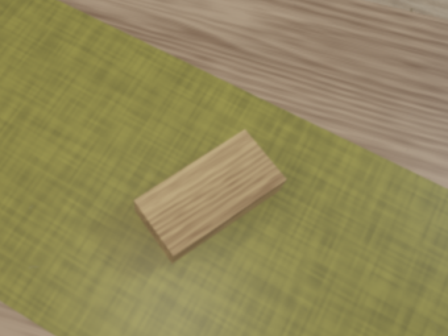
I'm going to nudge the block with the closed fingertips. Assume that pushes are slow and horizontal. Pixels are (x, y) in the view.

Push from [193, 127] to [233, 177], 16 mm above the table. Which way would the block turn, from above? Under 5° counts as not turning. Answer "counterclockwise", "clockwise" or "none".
clockwise
